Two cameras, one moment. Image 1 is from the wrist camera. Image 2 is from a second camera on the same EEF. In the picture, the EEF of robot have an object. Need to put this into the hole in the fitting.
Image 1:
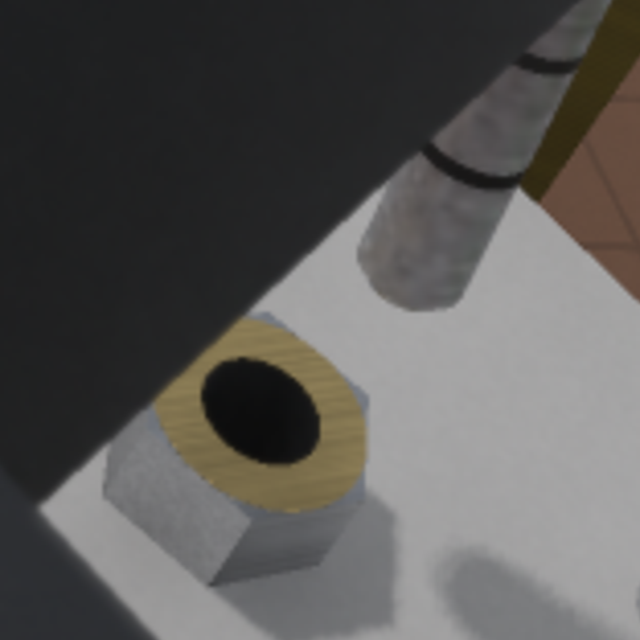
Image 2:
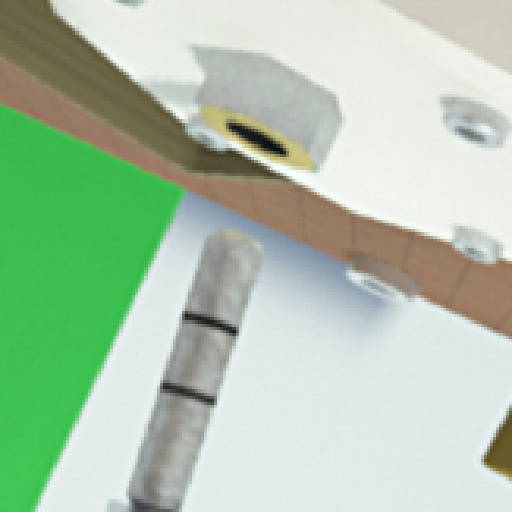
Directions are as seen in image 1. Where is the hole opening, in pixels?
[261, 411]
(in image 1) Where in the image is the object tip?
[403, 284]
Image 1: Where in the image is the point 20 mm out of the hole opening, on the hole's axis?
[431, 154]
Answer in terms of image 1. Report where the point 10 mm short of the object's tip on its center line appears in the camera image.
[476, 137]
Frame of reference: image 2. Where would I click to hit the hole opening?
[257, 138]
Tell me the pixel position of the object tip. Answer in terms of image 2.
[238, 236]
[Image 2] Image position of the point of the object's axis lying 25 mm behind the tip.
[164, 467]
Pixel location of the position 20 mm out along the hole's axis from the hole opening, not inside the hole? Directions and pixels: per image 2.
[166, 326]
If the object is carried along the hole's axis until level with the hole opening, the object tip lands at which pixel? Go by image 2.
[275, 160]
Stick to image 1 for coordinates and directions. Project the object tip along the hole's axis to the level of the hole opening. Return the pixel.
[336, 384]
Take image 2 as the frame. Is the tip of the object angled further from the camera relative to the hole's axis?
Yes
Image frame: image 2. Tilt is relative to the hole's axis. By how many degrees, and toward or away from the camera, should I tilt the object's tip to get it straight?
2 degrees, toward the camera.
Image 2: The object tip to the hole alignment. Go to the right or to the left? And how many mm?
Left, 2.6 mm
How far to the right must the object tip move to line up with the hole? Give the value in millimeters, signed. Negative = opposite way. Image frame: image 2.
-2.6
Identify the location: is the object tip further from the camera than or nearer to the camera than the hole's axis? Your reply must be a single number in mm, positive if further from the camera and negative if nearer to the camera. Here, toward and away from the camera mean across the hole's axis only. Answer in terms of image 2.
5.0
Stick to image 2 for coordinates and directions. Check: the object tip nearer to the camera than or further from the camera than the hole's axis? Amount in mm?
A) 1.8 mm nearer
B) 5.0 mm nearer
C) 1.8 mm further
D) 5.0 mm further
D
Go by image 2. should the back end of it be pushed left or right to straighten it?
left
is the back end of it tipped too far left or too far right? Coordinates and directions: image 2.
right
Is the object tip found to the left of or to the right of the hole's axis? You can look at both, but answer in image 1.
Right
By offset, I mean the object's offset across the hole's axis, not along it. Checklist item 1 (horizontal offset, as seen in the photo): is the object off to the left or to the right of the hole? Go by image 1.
Right
